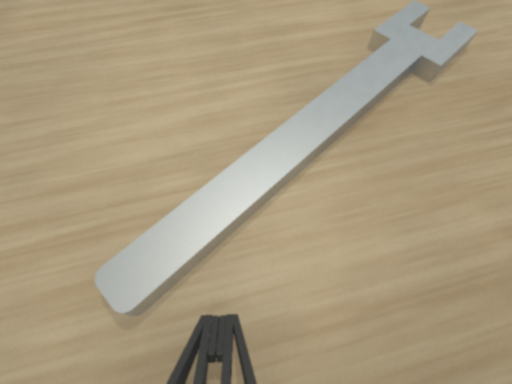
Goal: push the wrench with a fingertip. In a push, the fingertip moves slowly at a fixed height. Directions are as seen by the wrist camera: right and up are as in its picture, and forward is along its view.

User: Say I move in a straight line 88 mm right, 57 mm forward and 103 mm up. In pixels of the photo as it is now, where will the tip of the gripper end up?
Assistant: [401, 74]

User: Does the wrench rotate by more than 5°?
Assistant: No

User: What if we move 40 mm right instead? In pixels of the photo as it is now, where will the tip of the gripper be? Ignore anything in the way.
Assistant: [340, 319]

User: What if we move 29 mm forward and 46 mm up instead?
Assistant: [228, 180]
